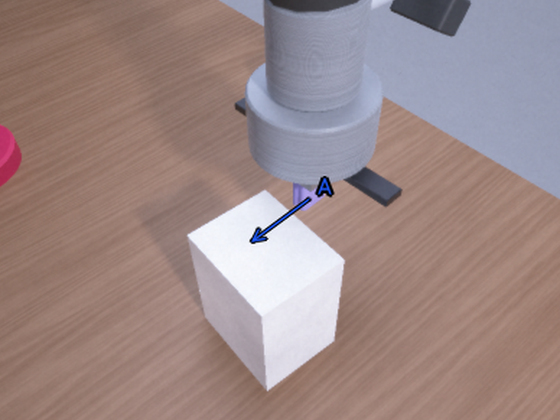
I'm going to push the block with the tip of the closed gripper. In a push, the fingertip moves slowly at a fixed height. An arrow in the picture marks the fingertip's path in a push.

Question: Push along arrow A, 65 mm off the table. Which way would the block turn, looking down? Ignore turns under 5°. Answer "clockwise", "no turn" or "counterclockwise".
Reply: counterclockwise
